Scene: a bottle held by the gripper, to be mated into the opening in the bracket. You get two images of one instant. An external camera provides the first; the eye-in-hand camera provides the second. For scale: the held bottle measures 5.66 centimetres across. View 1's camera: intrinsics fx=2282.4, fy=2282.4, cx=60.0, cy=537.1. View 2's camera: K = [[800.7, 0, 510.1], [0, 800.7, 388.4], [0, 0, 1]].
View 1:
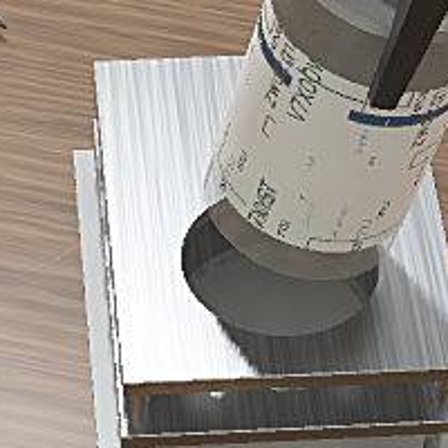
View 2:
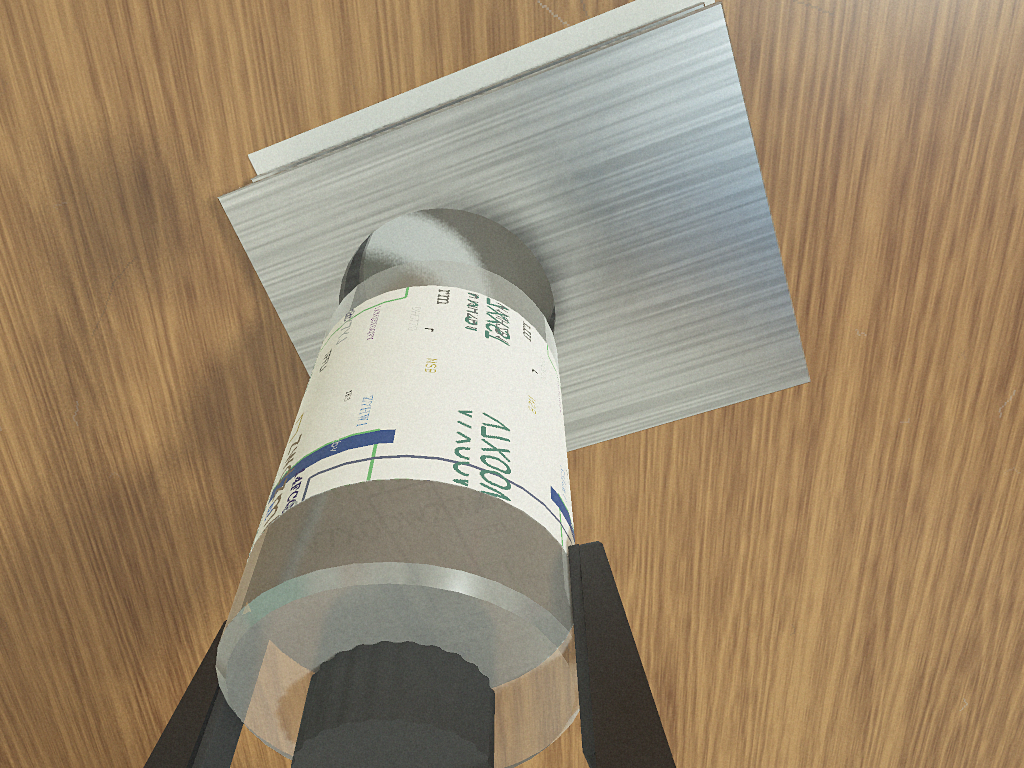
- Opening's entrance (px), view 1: [280, 260]
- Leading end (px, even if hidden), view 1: [298, 209]
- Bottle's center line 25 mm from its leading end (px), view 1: [323, 146]
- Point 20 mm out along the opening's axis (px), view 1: [285, 212]
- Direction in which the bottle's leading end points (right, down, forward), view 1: [-0.19, 0.57, 0.80]
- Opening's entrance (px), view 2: [446, 317]
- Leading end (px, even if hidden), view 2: [441, 360]
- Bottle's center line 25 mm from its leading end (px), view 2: [434, 424]
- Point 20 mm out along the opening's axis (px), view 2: [436, 345]
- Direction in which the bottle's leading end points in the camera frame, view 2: [0.00, -0.59, 0.81]
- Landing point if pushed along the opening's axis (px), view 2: [452, 329]
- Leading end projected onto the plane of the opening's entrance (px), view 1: [293, 259]

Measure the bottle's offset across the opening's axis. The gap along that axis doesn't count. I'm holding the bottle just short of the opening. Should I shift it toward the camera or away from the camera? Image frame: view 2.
I should shift it toward the camera.

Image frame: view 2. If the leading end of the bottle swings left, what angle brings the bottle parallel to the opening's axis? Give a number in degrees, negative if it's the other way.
-6.7

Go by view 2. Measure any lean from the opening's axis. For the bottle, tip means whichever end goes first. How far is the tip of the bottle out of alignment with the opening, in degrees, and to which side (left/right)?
6.7 degrees, left

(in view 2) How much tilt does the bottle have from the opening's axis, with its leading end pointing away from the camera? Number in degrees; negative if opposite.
-8.8

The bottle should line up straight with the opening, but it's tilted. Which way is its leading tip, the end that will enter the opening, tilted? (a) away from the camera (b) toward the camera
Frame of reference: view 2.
b
